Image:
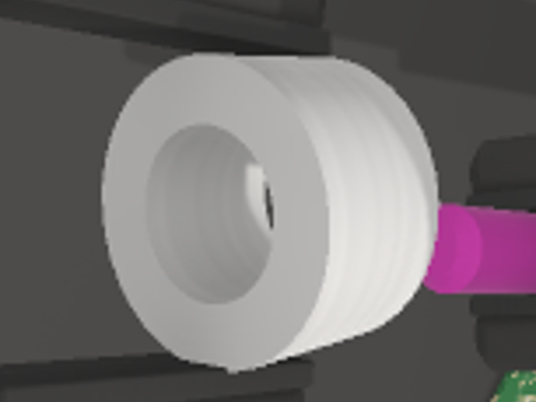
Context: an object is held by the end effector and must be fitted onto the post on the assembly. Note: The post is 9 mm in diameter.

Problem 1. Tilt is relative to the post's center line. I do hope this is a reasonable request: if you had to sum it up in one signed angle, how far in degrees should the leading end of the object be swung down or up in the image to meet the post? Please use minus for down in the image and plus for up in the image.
-9°

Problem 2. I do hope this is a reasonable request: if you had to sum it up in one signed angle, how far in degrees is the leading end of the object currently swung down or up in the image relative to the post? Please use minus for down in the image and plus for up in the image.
+9°

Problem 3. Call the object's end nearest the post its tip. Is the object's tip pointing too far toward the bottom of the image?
No

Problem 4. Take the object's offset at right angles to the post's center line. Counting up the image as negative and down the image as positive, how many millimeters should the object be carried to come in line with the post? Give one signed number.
+3.8 mm

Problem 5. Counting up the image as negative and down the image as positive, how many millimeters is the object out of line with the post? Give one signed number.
-3.8 mm

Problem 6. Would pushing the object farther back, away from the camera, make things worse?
No

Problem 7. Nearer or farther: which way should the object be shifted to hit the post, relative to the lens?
Farther

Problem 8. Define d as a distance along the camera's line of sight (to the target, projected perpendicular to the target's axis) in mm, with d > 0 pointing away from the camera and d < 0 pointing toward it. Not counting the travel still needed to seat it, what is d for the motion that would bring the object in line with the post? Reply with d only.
1.1

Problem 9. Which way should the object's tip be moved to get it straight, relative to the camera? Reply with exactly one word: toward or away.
toward

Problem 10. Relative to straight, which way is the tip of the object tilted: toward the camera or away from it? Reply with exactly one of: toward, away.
away

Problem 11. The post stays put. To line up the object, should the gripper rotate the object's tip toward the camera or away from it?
Rotate the tip 6° toward the camera.
